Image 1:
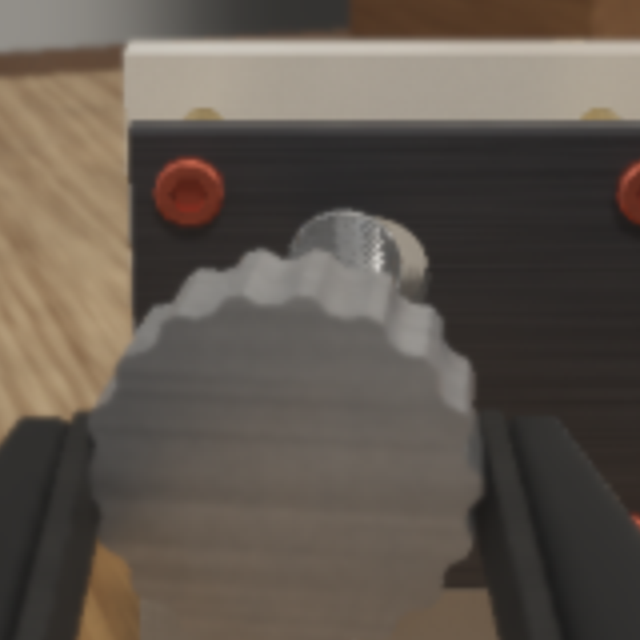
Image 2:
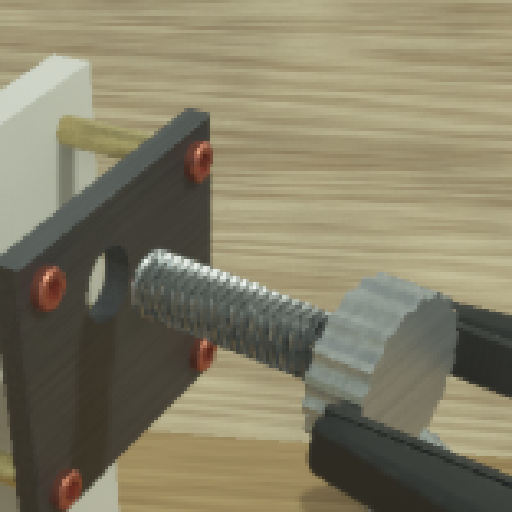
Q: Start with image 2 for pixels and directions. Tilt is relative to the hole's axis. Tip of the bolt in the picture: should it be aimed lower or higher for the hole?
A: lower
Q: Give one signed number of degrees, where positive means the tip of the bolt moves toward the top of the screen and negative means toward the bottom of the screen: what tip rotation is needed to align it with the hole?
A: -5
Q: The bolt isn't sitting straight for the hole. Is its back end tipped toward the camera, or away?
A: Toward
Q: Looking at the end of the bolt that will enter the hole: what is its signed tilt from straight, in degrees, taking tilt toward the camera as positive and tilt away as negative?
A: -6°
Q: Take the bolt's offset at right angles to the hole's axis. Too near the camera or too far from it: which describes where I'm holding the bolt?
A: Too near the camera.
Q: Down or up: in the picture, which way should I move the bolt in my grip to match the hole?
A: down
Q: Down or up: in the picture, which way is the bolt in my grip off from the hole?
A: up
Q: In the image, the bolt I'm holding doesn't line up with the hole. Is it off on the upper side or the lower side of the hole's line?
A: upper
